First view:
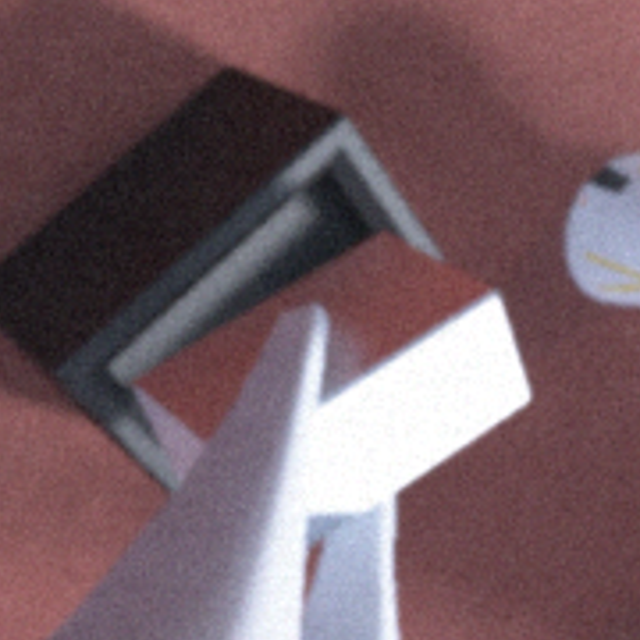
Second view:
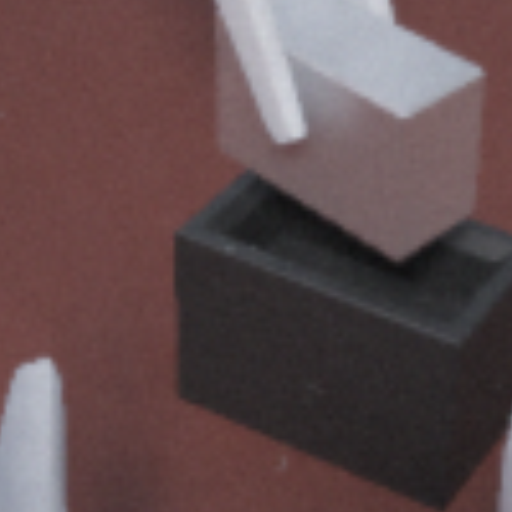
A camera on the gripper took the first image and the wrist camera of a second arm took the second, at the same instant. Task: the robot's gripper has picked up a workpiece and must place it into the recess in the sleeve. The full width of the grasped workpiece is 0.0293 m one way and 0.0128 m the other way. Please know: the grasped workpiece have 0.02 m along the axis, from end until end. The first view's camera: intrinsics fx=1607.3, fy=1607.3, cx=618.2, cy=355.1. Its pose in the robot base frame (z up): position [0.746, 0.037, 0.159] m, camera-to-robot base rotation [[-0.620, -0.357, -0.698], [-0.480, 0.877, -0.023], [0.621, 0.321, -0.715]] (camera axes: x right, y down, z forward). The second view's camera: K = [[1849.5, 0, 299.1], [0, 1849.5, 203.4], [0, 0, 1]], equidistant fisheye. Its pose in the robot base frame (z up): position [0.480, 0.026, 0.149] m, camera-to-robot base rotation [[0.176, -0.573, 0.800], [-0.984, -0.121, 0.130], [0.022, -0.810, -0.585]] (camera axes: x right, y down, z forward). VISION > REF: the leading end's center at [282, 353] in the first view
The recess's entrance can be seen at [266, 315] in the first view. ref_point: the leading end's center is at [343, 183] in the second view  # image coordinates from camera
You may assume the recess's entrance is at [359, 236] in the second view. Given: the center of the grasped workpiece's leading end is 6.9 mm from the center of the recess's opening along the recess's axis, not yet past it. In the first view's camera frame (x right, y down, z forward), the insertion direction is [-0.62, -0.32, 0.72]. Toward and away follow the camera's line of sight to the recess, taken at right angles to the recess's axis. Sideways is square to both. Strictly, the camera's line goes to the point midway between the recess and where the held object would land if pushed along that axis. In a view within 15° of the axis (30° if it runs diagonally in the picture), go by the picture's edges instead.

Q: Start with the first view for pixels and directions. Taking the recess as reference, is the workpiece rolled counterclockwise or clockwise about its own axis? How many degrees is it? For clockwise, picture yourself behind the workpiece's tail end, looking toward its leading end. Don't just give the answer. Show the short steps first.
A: Across its leading end, its midline runs from [158, 429] to [396, 283]
Matched to the recess, that would run from [175, 454] to [383, 258]
So it's rolled about 14° clockwise
=> clockwise, 14°
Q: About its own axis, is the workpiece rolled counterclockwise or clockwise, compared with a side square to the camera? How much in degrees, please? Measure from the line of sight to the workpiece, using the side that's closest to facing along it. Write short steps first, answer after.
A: Across its leading end, its midline runs from [158, 429] to [396, 283]
Square to the camera, that would run from [197, 471] to [365, 238]
So it's rolled about 27° clockwise
=> clockwise, 27°
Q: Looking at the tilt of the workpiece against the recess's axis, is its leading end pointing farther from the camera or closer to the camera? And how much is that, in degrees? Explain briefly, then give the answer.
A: Leading end at [282, 353]
20 mm back along its center line: [390, 428]
If it were straight, that would be at [386, 424]
The difference has a component of 5.7 px farther from the camera
At about 8.69 px/mm, that's 5.7 / 8.69 = 0.7 mm
Its tail end leans asin(0.7 / 20) = 2° that way, so its leading end points closer to the camera
=> closer, 2°
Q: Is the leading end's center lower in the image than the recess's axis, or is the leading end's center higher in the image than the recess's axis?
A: lower
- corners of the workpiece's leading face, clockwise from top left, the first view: [134, 381], [379, 235], [412, 329], [181, 475]
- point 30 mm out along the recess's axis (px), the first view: [423, 417]
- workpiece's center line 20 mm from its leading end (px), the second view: [347, 39]
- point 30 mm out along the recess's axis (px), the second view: [370, 17]
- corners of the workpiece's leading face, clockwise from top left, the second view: [225, 153], [295, 113], [467, 215], [397, 260]
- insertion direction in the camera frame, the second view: [-0.02, 0.81, 0.59]
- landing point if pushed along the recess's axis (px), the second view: [341, 230]
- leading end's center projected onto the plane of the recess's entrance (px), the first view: [250, 332]
